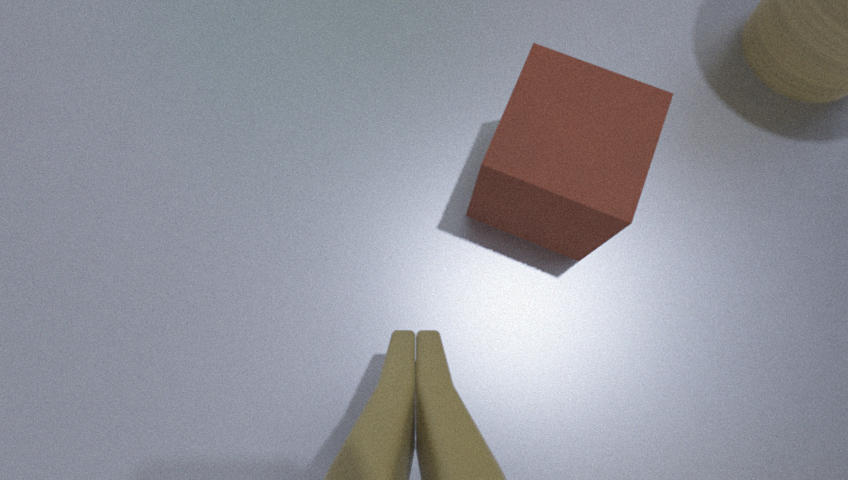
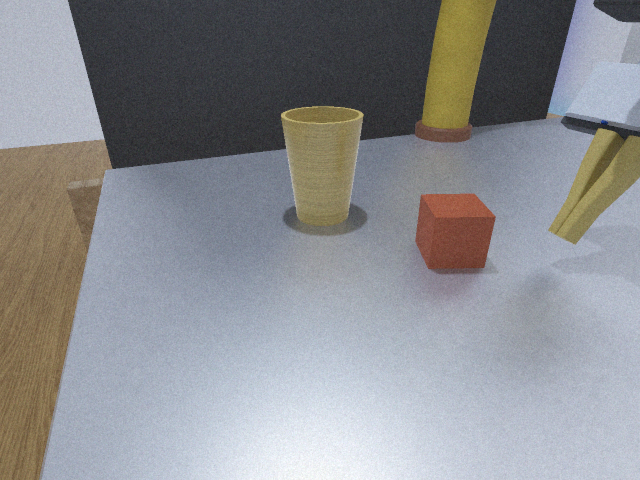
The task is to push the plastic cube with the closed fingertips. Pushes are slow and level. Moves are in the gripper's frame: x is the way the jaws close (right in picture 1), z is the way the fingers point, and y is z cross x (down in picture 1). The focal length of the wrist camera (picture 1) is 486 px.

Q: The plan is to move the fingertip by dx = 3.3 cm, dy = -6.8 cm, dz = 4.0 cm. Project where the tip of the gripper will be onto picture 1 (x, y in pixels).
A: (514, 125)

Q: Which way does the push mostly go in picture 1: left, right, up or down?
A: up

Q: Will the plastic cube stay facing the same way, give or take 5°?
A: No.
